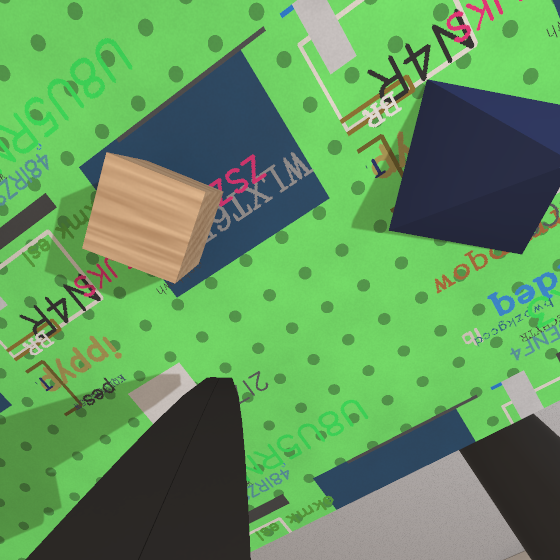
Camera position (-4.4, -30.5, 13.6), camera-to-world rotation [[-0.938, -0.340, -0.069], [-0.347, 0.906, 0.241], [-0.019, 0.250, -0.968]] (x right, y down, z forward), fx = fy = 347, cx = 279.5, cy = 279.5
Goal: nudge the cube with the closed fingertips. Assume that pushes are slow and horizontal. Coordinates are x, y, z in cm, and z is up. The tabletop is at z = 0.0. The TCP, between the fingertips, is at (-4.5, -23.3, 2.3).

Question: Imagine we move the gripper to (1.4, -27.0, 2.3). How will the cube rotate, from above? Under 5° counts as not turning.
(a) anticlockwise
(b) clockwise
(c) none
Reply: b

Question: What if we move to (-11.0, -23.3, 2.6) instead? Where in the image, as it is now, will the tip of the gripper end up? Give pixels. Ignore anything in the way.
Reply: (385, 441)

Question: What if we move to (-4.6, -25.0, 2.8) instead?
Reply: (236, 351)
